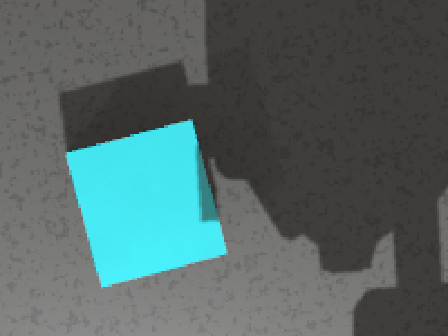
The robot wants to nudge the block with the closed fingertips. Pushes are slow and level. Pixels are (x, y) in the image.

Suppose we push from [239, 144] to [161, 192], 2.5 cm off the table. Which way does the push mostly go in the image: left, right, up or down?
left

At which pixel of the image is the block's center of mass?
[144, 202]

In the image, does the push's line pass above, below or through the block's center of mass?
Through it

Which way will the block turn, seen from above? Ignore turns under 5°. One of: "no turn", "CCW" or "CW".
no turn
